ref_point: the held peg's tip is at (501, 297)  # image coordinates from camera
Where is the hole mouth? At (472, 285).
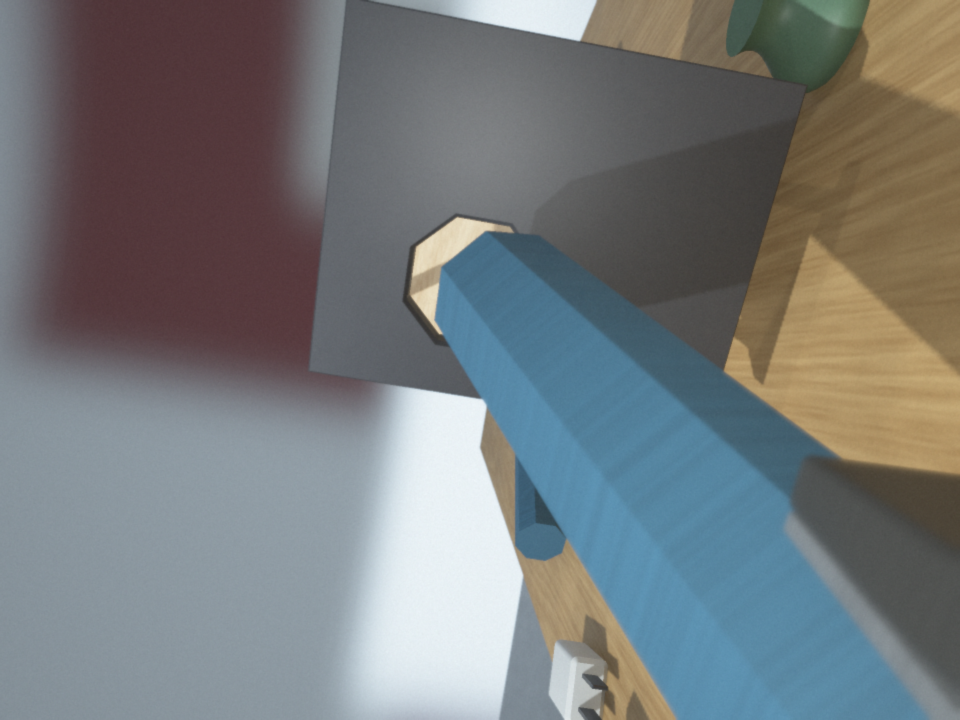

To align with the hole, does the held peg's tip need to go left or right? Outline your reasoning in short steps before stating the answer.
Tip at (501, 297), hole at (472, 285)
Gap along the axis ≈ 13.7 mm
Pushed straight in, it lands at (500, 284)
Its miss has a component of 27.3 px right
Scale that way ≈ 4.31 px/mm
Offset = 27.3 / 4.31 = 6.3 mm
Answer: Left
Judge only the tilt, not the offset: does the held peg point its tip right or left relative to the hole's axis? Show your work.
Tip at (501, 297)
50 mm back along its center line: (602, 408)
If it were straight, that would be at (509, 370)
The difference has a component of 95.8 px right
At about 6.77 px/mm, that's 95.8 / 6.77 = 14.2 mm
Its tail end leans asin(14.2 / 50) = 16° that way, so its tip points left
Answer: Left
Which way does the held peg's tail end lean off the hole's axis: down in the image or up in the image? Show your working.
Tip at (501, 297)
50 mm back along its center line: (602, 408)
If it were straight, that would be at (509, 370)
The difference has a component of 44.0 px down in the image
At about 6.38 px/mm, that's 44.0 / 6.38 = 6.9 mm
Its tail end leans asin(6.9 / 50) = 8° that way, so its tip points up in the image
Answer: Down
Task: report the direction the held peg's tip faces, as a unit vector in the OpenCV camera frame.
[-0.28, -0.42, 0.86]
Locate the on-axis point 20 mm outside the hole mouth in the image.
(471, 304)
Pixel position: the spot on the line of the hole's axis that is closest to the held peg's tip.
(471, 298)
